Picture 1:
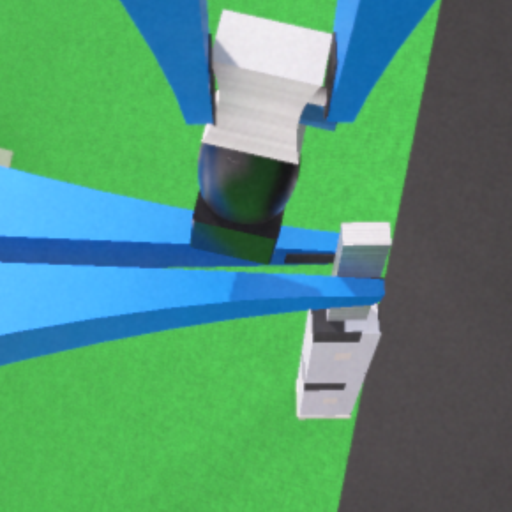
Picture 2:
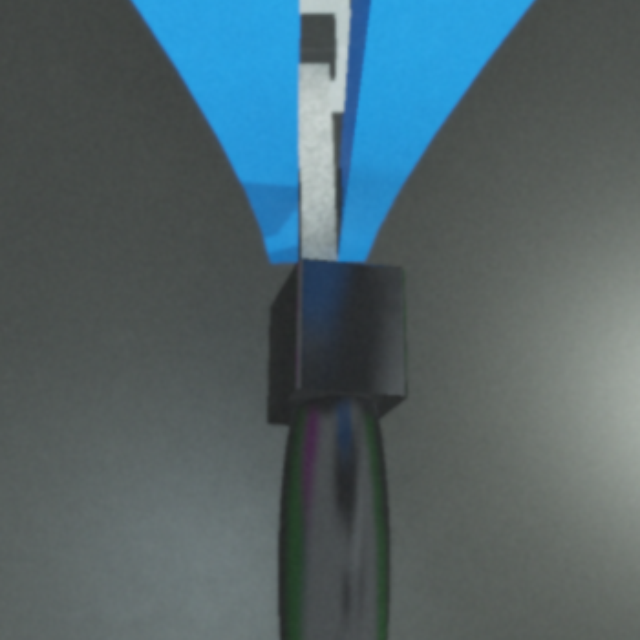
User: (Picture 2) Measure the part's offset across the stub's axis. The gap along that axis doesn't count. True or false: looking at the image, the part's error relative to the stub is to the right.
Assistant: True

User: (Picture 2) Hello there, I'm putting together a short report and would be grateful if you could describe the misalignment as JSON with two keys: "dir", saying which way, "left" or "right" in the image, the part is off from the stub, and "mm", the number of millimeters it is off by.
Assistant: {"dir": "right", "mm": 2.1}

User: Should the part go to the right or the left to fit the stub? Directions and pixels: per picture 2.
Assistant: It should go to the left.

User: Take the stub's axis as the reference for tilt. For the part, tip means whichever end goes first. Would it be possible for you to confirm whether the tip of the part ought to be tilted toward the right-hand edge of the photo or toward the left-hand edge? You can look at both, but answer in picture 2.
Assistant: It ought to be tilted toward the left-hand edge.

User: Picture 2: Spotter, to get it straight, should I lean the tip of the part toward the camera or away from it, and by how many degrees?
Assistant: Away from the camera, 5°

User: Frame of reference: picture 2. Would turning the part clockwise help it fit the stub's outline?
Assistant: No.

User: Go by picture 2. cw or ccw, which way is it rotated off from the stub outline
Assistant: cw

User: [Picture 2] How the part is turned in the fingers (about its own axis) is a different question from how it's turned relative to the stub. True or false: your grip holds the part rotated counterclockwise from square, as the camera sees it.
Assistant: False

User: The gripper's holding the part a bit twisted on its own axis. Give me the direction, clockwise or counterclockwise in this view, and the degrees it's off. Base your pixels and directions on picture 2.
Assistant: Clockwise, 13°

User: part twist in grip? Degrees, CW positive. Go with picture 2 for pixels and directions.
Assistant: +13°

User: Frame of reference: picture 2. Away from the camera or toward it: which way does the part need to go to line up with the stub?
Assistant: away

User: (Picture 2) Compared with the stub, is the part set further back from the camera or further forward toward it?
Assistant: Further forward

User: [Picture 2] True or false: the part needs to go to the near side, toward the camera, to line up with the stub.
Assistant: False
